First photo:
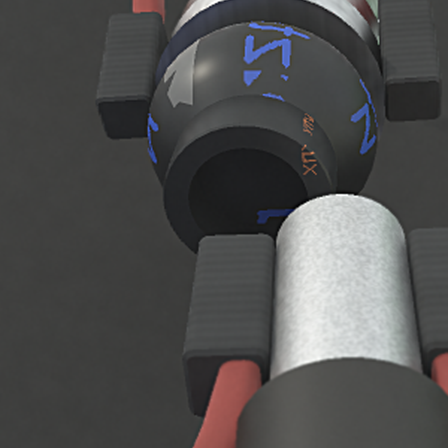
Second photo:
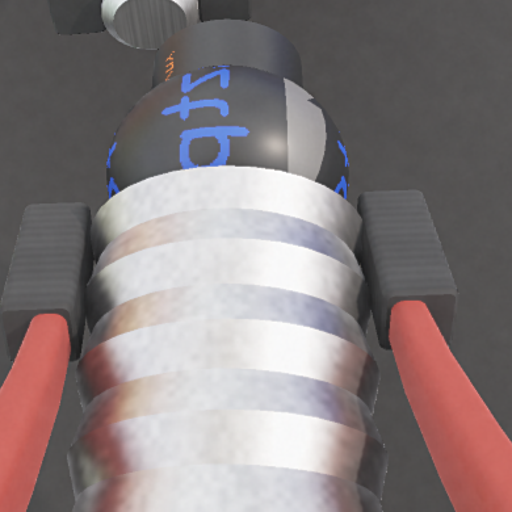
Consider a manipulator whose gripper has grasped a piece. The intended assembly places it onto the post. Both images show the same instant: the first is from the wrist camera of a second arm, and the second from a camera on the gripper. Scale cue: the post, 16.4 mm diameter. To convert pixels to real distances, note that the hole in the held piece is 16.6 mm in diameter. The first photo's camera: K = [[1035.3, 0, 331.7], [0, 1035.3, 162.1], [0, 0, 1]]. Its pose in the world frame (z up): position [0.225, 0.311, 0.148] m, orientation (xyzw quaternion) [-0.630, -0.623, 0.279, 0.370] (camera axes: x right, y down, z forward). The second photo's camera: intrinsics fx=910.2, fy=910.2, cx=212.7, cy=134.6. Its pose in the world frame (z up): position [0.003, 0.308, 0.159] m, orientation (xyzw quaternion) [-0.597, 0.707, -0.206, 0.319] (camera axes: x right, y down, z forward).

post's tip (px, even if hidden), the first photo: (340, 238)
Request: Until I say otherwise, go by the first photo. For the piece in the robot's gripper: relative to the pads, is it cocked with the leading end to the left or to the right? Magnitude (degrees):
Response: 2° left
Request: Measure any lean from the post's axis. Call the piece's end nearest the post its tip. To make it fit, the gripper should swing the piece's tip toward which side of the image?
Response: Right
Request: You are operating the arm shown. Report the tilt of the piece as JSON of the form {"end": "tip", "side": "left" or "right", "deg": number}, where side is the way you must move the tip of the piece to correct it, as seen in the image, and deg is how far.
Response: {"end": "tip", "side": "right", "deg": 3}
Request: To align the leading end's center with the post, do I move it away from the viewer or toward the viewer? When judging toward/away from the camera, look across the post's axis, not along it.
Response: toward
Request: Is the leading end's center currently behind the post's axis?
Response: yes
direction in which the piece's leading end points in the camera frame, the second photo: [0.01, -0.81, 0.59]
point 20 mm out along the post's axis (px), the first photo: (336, 155)
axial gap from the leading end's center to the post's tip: 11.0 mm
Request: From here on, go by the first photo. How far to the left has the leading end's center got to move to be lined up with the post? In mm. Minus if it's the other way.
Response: -12.3
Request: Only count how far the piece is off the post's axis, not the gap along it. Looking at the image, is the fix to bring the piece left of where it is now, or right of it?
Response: The fix is to bring it right.
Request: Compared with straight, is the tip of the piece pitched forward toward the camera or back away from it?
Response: The tip is pitched forward toward the camera.
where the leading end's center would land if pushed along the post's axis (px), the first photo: (244, 250)
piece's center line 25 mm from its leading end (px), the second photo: (227, 201)
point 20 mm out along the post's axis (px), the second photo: (149, 110)
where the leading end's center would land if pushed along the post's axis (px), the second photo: (224, 23)
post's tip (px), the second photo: (150, 22)
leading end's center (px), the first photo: (248, 201)
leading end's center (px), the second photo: (227, 69)
